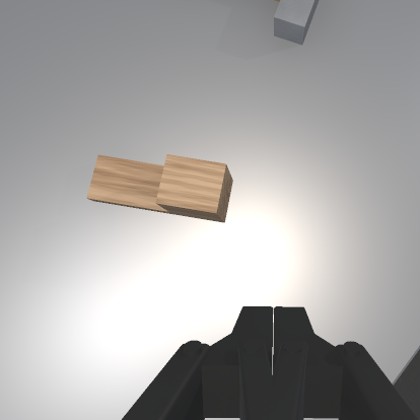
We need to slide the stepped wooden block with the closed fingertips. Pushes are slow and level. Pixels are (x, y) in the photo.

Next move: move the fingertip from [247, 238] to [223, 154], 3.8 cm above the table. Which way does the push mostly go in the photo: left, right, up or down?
up

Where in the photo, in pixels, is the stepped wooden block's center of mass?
[180, 189]

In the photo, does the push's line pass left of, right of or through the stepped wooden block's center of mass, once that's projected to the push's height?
Right of it

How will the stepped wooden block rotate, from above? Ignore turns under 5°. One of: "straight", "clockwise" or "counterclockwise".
counterclockwise
